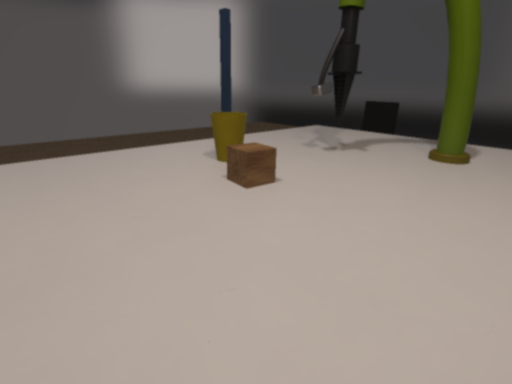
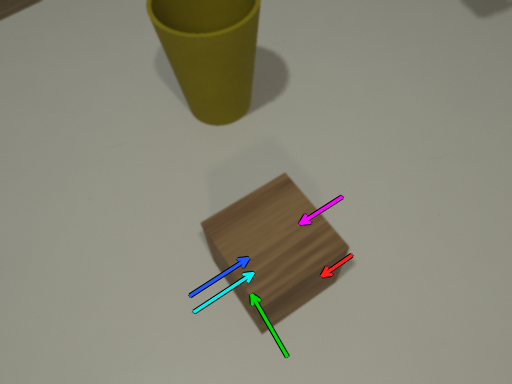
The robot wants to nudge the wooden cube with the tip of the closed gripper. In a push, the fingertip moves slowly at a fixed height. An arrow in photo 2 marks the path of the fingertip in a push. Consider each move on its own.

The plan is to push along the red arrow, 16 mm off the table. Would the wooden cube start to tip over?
No

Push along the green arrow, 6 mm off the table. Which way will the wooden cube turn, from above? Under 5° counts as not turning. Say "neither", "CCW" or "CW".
CW
